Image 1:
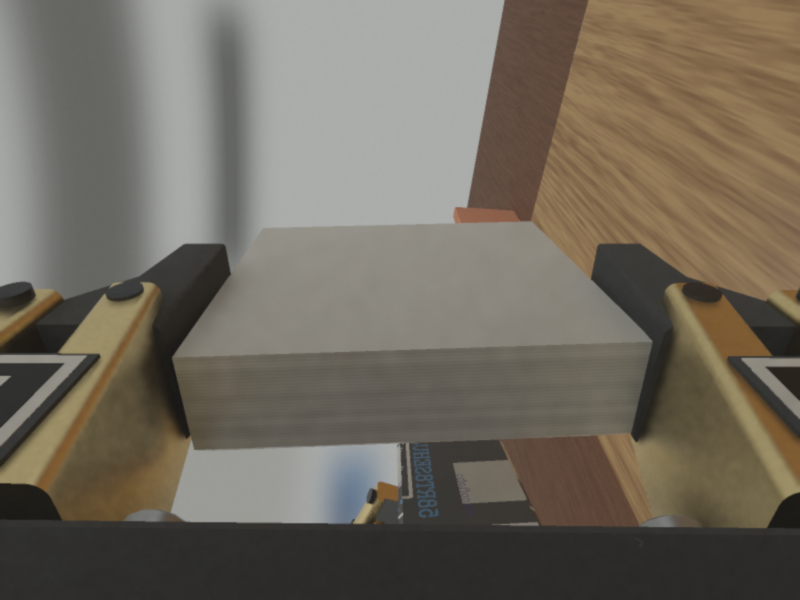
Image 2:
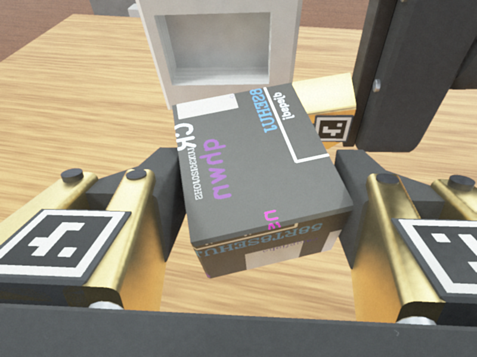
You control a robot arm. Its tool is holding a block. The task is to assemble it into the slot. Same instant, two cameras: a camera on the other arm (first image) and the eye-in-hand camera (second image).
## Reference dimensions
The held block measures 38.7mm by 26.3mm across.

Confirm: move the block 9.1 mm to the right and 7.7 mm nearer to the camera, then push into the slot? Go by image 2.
Not yet. That move goes the wrong way. Tilt the block's tail end 14° to the left, pivoting on its leading end. Move the block 9.1 mm to the left and 7.7 mm nearer to the camera. Then push it straight in.
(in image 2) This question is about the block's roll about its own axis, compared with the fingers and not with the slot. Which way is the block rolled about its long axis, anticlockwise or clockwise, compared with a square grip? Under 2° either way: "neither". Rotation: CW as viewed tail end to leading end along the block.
neither
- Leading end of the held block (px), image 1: (459, 480)
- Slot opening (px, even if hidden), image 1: (414, 343)
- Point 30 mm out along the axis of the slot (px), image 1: (414, 458)
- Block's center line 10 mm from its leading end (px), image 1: (460, 522)
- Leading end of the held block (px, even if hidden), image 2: (234, 122)
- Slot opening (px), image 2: (216, 52)
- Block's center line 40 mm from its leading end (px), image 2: (264, 220)
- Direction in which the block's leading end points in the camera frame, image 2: [-0.22, -0.80, 0.57]
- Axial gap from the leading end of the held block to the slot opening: 29.4 mm
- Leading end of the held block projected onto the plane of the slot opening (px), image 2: (237, 72)
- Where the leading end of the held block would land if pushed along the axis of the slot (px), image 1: (465, 363)
